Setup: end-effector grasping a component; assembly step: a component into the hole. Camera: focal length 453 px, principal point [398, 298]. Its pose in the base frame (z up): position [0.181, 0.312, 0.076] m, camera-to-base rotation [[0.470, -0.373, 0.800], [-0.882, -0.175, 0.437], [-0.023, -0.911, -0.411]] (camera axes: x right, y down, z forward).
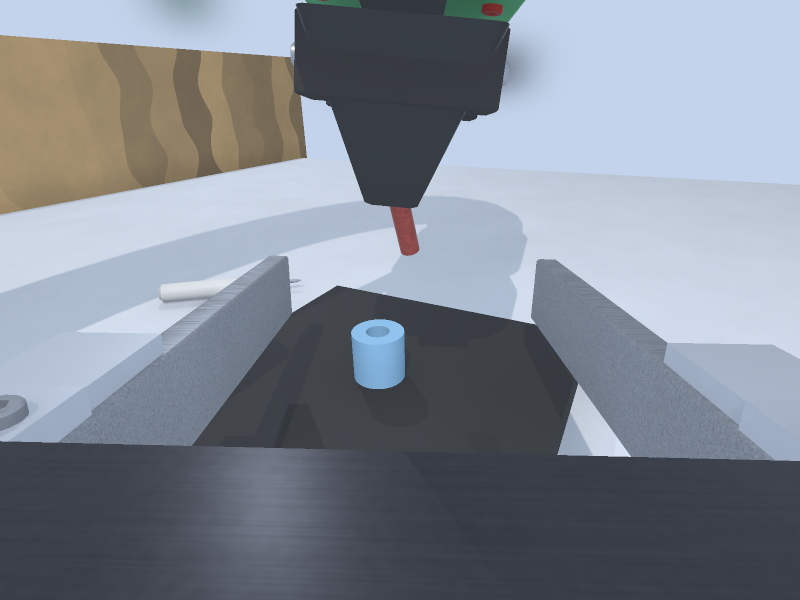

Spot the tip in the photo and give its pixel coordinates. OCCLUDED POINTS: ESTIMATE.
[410, 250]
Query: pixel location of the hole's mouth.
[377, 331]
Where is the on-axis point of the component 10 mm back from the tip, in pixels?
[404, 224]
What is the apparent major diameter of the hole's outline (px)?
24 px
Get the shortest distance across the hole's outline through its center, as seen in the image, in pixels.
11 px
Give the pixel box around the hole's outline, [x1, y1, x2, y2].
[365, 325, 389, 337]
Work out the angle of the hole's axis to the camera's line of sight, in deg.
62 degrees
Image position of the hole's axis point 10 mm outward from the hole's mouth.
[376, 304]
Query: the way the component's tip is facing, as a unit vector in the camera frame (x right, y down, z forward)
[0.20, 0.75, 0.63]
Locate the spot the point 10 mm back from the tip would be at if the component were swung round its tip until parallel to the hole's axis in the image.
[409, 220]
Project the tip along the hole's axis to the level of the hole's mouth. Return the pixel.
[410, 313]
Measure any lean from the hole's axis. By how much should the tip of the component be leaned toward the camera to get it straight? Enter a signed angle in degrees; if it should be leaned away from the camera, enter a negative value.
16°
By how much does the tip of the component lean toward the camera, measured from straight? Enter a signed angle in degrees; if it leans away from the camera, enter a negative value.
-16°
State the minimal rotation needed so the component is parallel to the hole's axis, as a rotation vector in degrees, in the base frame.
[2, 19, 0]
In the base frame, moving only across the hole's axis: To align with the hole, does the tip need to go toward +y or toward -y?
+y
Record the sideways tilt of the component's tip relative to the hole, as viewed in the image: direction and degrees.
Right, 11°
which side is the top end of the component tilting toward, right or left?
left
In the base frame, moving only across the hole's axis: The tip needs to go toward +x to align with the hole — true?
No
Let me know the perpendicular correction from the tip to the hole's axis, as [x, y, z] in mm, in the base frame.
[-16.8, 3.9, 0.0]
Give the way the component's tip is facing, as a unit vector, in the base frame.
[0.32, -0.03, -0.95]
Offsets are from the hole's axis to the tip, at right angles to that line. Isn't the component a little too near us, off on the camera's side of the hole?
No
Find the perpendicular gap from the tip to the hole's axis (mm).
17 mm
